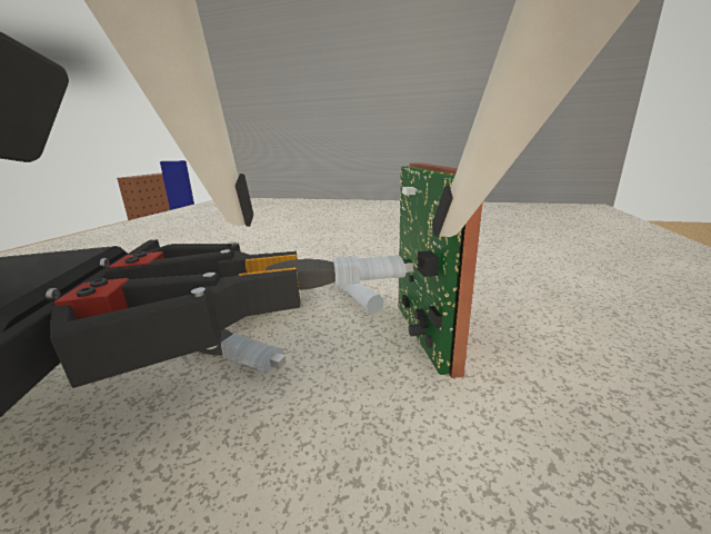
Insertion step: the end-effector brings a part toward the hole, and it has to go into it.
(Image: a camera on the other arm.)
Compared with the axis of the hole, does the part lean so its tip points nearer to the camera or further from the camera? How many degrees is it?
0.0°
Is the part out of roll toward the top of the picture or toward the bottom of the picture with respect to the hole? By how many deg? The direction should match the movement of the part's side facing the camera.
Hard to tell from this view: somewhere between 27.0° up and 14.0° down. A closer look or another angle would help.
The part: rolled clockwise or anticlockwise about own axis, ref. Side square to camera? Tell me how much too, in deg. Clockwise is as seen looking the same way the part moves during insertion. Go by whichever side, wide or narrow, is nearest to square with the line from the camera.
Can't tell exactly from this view: probably between 29.0° clockwise and 13.0° anticlockwise. A closer look or another angle would help.
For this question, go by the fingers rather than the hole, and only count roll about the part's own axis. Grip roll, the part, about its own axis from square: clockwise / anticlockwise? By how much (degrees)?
Hard to tell from this view: somewhere between 17.0° clockwise and 24.0° anticlockwise. A closer look or another angle would help.
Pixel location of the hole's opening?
[421, 264]
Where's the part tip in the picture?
[411, 265]
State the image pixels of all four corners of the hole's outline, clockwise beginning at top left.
[418, 256], [423, 261], [423, 271], [418, 266]
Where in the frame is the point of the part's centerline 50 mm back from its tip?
[307, 273]
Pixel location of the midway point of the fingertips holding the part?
[298, 277]
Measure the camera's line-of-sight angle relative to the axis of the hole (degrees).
70.5°
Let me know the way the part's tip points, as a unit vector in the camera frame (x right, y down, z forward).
[0.99, -0.08, 0.14]
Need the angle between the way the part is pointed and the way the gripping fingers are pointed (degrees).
1.9°
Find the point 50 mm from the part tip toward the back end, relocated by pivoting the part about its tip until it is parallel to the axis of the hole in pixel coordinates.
[307, 273]
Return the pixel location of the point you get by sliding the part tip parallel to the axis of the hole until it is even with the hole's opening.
[421, 264]
